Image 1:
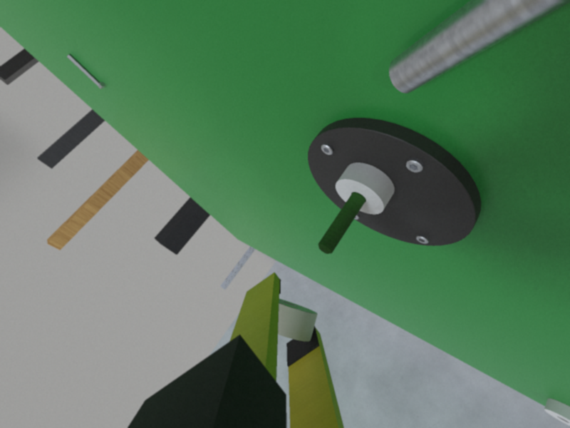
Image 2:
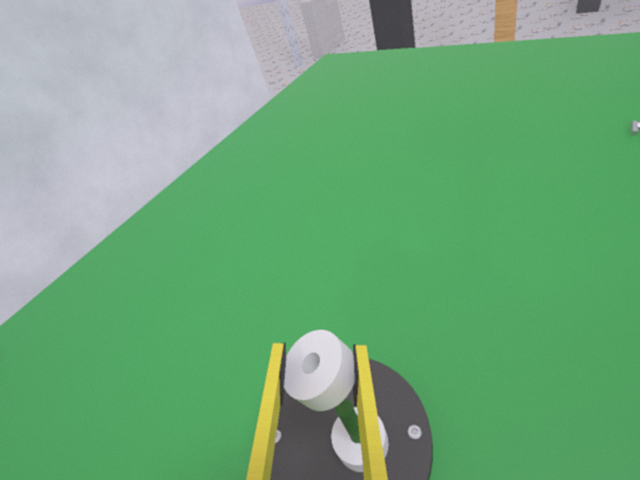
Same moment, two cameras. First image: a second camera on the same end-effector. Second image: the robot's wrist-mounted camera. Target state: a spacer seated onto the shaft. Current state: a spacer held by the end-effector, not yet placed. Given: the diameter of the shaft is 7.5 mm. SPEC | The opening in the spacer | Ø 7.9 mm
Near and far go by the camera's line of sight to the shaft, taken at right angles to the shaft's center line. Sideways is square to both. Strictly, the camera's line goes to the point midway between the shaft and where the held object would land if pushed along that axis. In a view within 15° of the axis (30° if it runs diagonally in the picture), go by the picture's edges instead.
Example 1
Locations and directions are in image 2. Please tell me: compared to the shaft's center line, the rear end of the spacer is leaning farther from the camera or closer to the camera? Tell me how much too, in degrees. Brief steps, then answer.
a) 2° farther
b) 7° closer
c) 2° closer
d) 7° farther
Leading end at (327, 375)
10 mm back along its center line: (312, 363)
If it were straight, that would be at (320, 361)
The difference has a component of 3.2 px farther from the camera
At about 2.49 px/mm, that's 3.2 / 2.49 = 1.3 mm
Its rear end leans asin(1.3 / 10) = 7° that way, so its leading end points closer to the camera
Answer: d

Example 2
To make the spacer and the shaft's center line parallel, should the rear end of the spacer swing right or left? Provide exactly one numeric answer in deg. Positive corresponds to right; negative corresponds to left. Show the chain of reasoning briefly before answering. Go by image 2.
Leading end at (327, 375)
10 mm back along its center line: (312, 363)
If it were straight, that would be at (320, 361)
The difference has a component of 8.1 px left
At about 2.86 px/mm, that's 8.1 / 2.86 = 2.8 mm
Its rear end leans asin(2.8 / 10) = 16° that way, so its leading end points right
Answer: +16
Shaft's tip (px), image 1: (323, 250)
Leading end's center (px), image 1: (288, 303)
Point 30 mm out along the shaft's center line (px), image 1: (285, 308)
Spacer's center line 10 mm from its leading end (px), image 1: (281, 327)
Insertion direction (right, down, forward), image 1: [0.57, -0.77, 0.28]
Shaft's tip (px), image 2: (343, 406)
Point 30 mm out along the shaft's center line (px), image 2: (325, 372)
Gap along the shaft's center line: 27.5 mm
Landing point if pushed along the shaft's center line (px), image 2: (343, 406)
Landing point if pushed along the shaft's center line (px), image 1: (323, 250)
